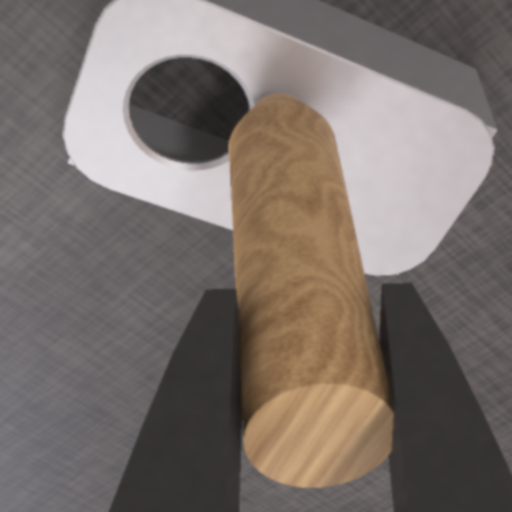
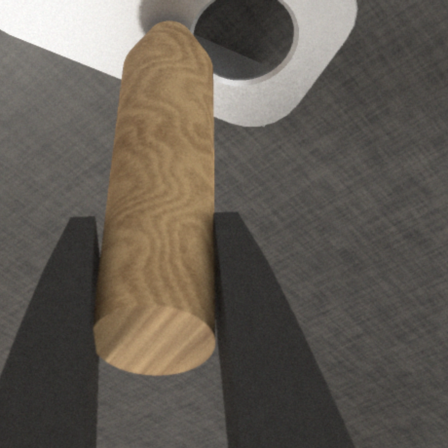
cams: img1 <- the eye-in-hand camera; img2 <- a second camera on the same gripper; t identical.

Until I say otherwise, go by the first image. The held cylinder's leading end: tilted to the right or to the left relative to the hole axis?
Left

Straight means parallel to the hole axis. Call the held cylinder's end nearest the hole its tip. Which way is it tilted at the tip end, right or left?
left

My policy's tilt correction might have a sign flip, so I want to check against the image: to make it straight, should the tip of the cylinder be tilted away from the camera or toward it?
The tip should be tilted toward the camera.

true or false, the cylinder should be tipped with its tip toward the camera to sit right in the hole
true
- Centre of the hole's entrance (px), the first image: (189,115)
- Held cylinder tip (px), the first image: (278,118)
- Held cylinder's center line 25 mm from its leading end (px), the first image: (287,186)
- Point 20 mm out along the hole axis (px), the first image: (185,172)
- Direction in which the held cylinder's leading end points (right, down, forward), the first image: [-0.10, -0.68, 0.73]
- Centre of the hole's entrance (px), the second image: (243,39)
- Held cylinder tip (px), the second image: (169,41)
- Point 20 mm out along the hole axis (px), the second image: (249,88)
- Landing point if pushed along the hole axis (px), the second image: (169,38)
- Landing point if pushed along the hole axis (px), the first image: (278,114)

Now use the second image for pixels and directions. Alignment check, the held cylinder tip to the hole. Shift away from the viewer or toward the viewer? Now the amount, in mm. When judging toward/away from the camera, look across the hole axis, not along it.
2 mm away

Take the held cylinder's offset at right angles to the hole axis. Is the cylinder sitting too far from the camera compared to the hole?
No
